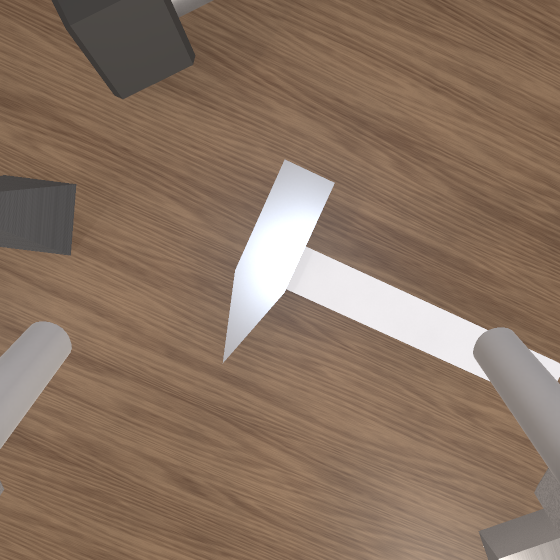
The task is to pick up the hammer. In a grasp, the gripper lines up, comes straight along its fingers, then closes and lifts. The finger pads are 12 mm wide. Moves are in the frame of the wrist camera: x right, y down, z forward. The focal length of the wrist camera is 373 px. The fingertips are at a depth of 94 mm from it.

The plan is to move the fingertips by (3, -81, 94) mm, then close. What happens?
The fingers miss it, and close on air.

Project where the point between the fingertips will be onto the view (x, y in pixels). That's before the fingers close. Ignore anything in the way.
(282, 148)

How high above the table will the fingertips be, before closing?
34 mm

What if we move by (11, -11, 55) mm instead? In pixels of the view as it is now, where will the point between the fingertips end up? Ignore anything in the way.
(302, 289)

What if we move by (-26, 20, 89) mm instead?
(223, 351)

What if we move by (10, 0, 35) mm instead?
(304, 324)

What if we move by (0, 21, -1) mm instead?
(273, 423)
